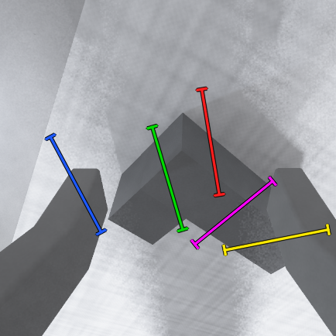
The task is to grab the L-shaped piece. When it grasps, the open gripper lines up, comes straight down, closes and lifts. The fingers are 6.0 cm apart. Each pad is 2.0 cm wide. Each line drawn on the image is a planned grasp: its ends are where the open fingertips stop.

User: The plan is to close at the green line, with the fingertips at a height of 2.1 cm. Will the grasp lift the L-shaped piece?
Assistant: Yes
